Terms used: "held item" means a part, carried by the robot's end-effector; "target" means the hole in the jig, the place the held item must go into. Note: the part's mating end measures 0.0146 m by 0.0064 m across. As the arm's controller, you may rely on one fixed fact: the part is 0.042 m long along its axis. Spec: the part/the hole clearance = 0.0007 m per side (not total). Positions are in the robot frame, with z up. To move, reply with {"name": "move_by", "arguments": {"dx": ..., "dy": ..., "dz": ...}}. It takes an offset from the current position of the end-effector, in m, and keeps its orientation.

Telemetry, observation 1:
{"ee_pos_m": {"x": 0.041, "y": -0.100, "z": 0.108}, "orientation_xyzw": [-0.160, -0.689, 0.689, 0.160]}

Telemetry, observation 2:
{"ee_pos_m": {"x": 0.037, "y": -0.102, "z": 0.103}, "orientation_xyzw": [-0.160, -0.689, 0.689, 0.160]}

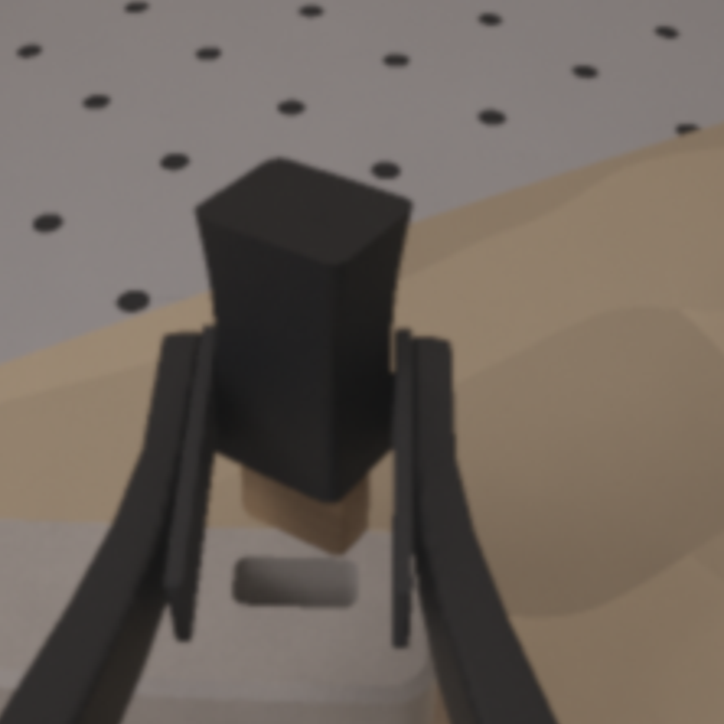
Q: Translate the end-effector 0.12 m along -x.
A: {"name": "move_by", "arguments": {"dx": -0.120, "dy": 0.000, "dz": 0.000}}

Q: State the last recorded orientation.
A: [-0.160, -0.689, 0.689, 0.160]
